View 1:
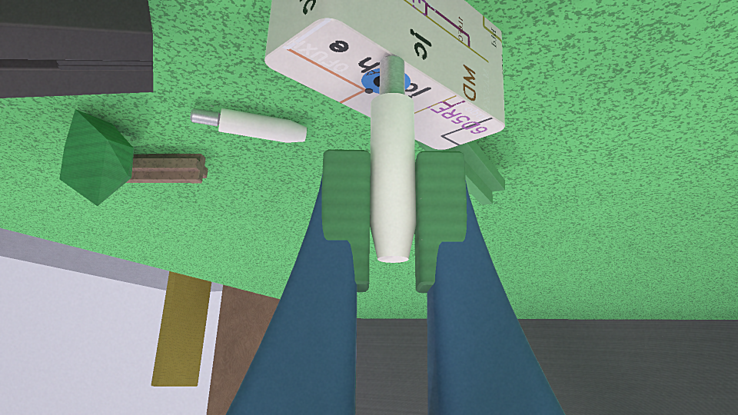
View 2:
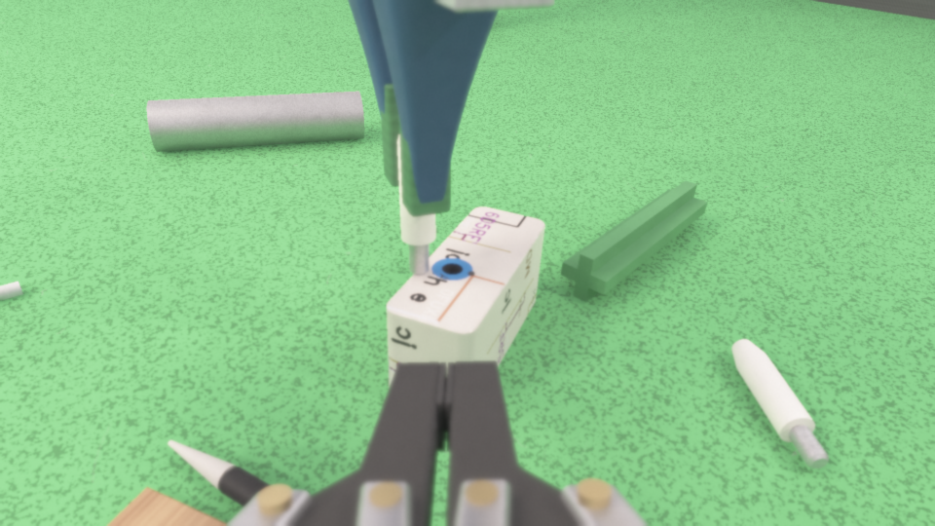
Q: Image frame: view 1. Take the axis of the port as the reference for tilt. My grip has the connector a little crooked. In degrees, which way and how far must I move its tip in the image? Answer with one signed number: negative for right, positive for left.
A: -2°
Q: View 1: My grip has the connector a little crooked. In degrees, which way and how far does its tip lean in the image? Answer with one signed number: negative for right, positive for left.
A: 2°
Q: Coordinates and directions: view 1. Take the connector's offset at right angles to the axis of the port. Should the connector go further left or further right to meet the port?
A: left
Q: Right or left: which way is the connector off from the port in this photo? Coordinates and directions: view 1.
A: It's off to the right.
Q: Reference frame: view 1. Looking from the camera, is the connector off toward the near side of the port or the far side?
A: Near side
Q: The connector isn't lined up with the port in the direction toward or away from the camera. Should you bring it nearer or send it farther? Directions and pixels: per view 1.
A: Farther
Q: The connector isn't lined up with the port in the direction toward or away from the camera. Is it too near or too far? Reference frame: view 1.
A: Too near
